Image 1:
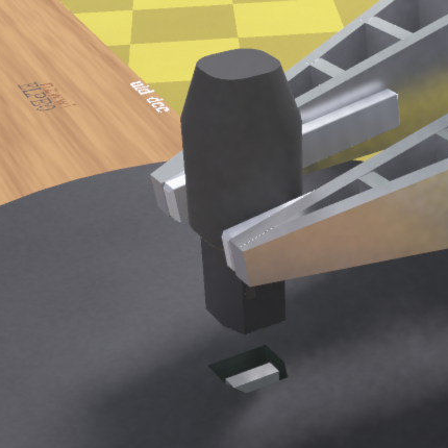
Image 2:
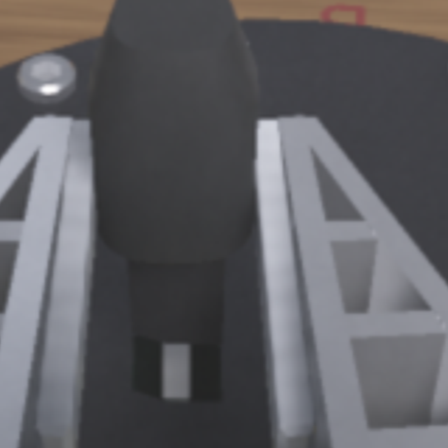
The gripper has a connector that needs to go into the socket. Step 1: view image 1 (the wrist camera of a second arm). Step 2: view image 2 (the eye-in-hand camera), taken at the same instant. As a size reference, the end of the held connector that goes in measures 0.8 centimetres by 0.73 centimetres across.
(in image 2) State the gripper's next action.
It's lined up and straight, so guide it straight in.
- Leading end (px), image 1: [249, 314]
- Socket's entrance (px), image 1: [251, 369]
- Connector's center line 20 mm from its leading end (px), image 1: [242, 160]
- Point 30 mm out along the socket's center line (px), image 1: [239, 142]
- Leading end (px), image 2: [176, 308]
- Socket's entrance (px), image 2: [176, 362]
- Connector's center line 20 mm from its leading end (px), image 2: [174, 133]
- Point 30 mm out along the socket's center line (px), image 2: [177, 111]
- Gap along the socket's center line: 8.0 mm
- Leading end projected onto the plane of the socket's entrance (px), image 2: [176, 364]
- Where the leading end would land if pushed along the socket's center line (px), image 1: [252, 369]

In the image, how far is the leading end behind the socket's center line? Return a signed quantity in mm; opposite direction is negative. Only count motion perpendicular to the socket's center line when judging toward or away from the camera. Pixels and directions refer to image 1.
+0.1

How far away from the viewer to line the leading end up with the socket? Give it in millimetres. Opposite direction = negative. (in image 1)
-0.1
